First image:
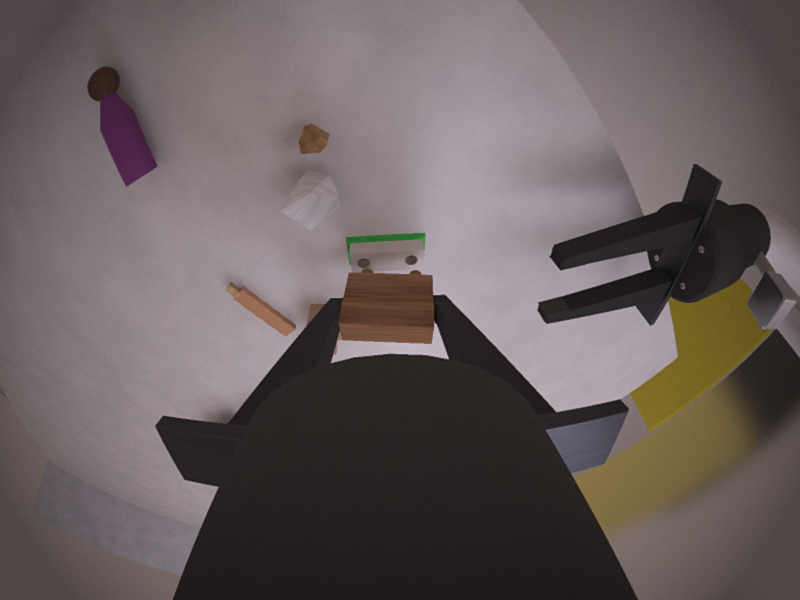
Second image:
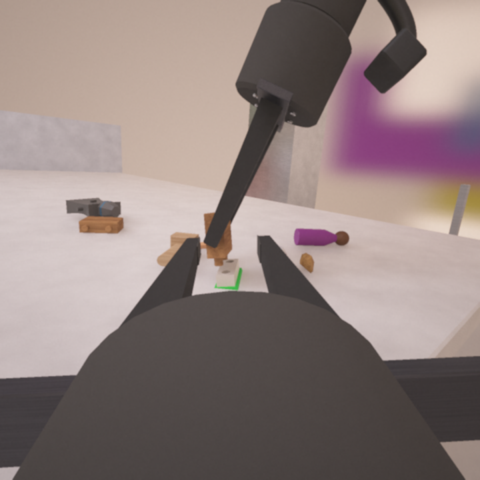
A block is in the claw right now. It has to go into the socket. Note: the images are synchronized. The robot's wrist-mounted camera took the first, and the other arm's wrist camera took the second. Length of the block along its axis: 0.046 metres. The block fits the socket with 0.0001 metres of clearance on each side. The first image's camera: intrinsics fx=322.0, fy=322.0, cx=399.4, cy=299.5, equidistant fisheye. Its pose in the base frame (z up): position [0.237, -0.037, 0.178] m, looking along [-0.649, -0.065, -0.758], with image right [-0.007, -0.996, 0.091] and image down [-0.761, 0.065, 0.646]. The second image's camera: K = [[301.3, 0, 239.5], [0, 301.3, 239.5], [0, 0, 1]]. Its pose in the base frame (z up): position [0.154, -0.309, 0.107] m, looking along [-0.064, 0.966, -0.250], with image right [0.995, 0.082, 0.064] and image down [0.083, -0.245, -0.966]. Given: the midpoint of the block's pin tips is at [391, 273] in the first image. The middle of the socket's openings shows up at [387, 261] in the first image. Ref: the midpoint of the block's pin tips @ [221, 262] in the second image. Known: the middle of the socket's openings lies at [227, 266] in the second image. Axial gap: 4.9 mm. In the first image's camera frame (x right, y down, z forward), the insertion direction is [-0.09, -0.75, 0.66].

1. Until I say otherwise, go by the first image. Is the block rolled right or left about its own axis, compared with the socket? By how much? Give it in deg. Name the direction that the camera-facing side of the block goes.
0°
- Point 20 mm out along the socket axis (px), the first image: [389, 284]
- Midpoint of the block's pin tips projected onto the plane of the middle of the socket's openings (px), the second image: [222, 267]
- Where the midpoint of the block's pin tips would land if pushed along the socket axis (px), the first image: [390, 267]

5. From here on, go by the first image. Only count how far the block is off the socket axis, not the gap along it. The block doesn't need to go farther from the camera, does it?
No, it doesn't.

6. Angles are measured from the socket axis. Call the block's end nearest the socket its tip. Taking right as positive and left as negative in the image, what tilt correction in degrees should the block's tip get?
-8°

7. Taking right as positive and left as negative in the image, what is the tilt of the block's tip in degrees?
8°

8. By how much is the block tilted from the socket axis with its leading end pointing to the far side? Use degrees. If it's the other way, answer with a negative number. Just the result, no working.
1
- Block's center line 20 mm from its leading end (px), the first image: [389, 297]
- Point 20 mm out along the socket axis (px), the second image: [226, 245]

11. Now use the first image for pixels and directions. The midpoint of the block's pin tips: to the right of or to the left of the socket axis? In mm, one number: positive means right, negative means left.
1.7
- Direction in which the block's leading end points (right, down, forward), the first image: [0.04, -0.75, 0.66]
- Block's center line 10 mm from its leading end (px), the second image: [220, 251]
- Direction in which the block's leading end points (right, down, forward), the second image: [0.07, 0.99, 0.11]
